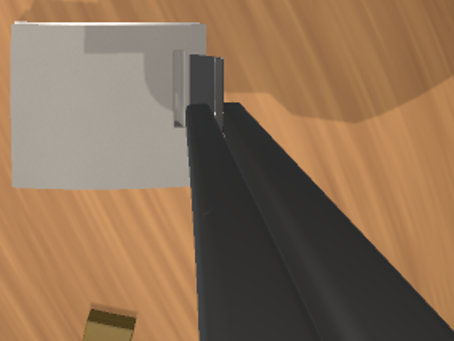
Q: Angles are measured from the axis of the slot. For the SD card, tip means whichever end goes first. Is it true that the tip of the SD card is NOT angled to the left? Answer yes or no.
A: yes
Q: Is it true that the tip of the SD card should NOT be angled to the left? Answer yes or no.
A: no
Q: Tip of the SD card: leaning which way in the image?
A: Right
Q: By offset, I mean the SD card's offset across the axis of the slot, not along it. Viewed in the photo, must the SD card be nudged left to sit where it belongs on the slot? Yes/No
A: Yes
